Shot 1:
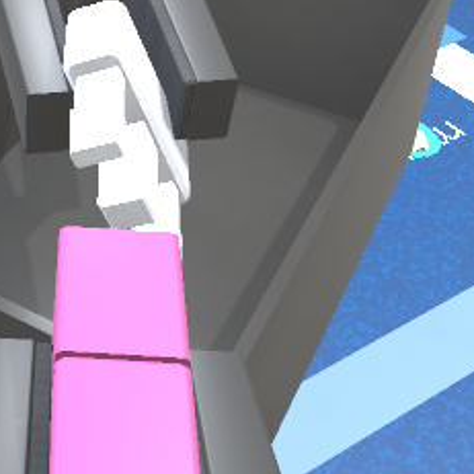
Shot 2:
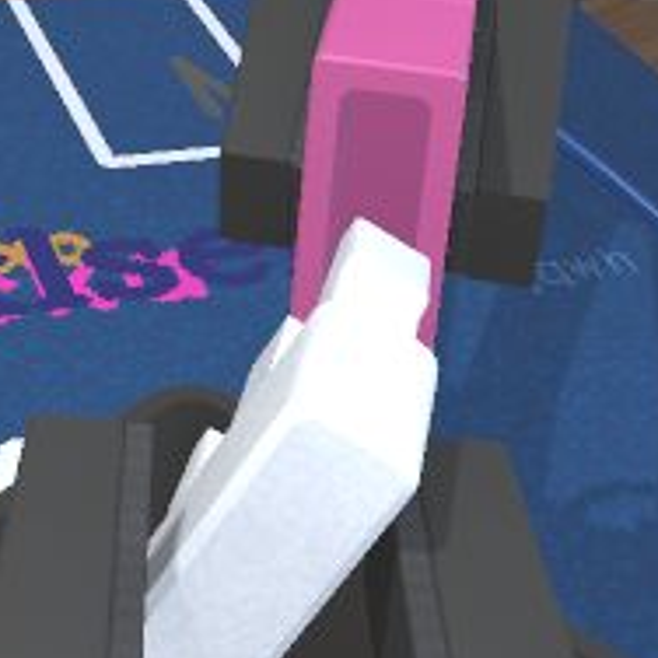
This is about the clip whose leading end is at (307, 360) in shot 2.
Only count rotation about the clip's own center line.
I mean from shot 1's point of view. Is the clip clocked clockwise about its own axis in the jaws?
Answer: no
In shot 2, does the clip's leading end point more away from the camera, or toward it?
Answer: away
